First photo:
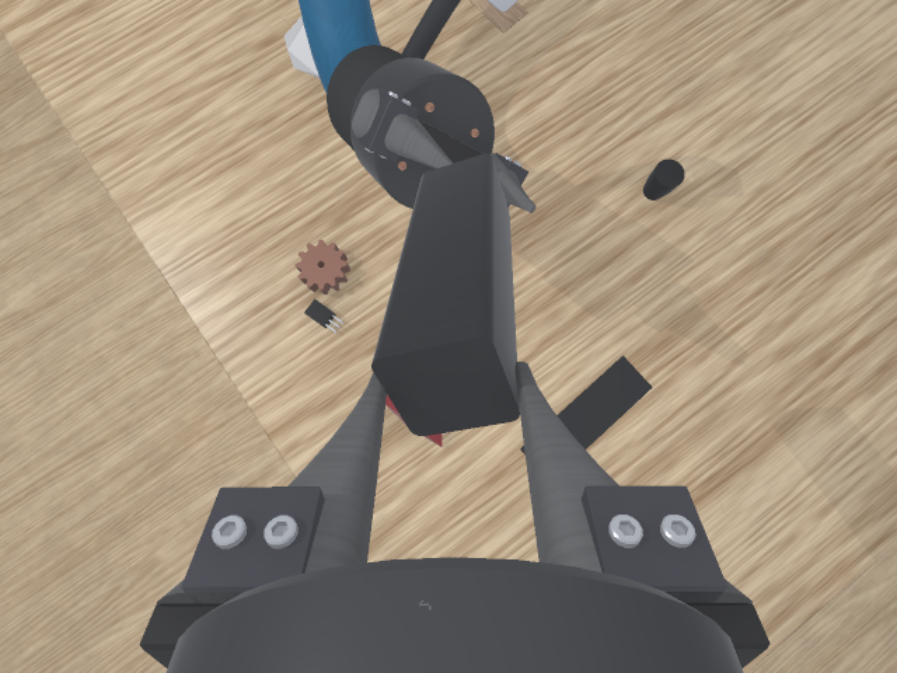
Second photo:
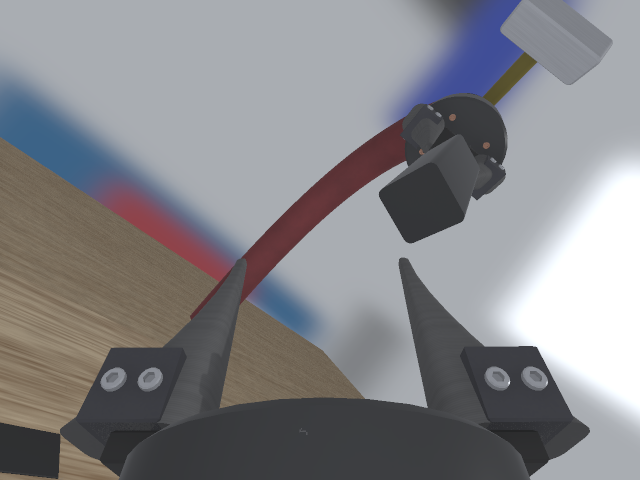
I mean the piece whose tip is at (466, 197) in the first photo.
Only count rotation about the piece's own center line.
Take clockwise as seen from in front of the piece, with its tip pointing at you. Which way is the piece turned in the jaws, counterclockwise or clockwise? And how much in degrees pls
Clockwise, 18.8 degrees

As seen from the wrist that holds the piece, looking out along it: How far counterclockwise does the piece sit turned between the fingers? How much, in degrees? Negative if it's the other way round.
18.8

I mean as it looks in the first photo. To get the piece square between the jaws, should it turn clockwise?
Yes

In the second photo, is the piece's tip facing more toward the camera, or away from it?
Toward
